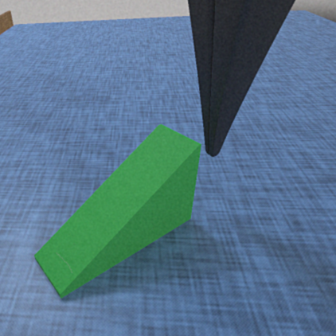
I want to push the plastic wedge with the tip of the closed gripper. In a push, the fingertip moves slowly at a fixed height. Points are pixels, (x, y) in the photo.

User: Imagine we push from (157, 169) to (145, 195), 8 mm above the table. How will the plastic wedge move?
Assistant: It slides, and turns clockwise by about 15° (seen from above).
